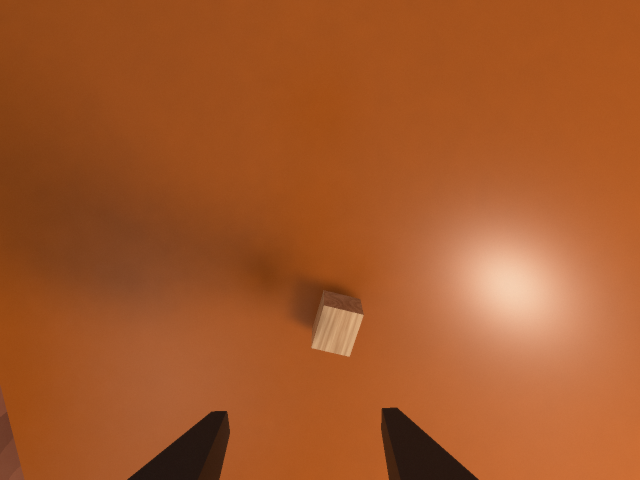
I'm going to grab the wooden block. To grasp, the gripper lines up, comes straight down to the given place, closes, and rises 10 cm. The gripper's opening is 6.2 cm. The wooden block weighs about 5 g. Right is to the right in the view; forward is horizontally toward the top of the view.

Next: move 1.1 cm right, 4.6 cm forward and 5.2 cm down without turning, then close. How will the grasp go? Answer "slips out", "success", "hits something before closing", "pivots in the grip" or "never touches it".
never touches it
